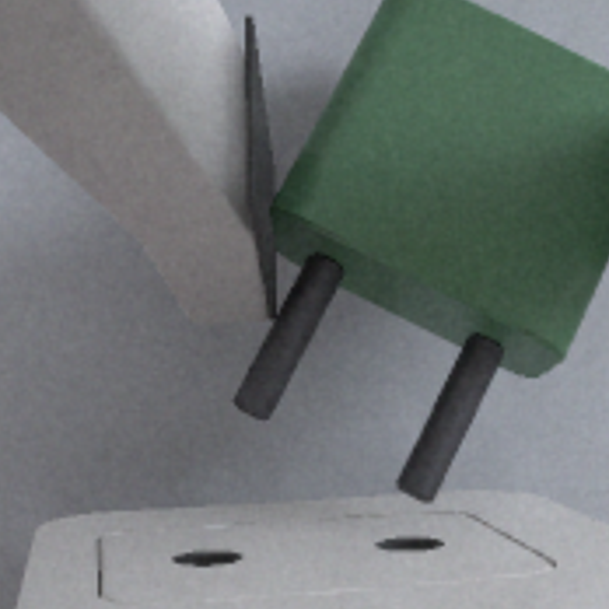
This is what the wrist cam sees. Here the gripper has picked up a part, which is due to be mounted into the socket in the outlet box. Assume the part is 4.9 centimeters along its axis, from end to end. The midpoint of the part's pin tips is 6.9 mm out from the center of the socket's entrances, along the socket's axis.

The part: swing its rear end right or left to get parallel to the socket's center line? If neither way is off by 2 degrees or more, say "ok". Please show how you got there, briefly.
Tip at [330, 454]
30 mm back along its center line: [454, 207]
If it were straight, that would be at [320, 164]
The difference has a component of 135.9 px right
At about 9.43 px/mm, that's 135.9 / 9.43 = 14.4 mm
Its rear end leans asin(14.4 / 30) = 29° that way, so its tip points left
=> Left
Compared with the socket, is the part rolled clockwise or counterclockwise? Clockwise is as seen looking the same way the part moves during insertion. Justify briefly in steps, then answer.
Across its tip, its midline runs from [231, 404] to [430, 505]
Matched to the socket, that would run from [232, 402] to [425, 505]
So it's rolled about 12° clockwise
=> Clockwise
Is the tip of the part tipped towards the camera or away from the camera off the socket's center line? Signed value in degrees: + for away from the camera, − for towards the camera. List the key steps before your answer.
If it were straight, the part would be seen about 82° from end-on
It's seen about 96° from end-on
Its rear end leans 96 - 82 = 14° away from the camera, so its tip points towards the camera
=> -14
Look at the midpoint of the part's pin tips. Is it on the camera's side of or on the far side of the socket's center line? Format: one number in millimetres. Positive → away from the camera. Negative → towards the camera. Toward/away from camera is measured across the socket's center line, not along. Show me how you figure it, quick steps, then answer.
Tip at [330, 454], socket at [310, 551]
Gap along the axis ≈ 6.9 mm
Pushed straight in, it lands at [332, 520]
Its miss has a component of 30.2 px away from the camera
Scale that way ≈ 2.03 px/mm
Offset = 30.2 / 2.03 = 14.9 mm
=> +14.9
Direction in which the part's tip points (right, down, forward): [-0.46, 0.88, -0.15]
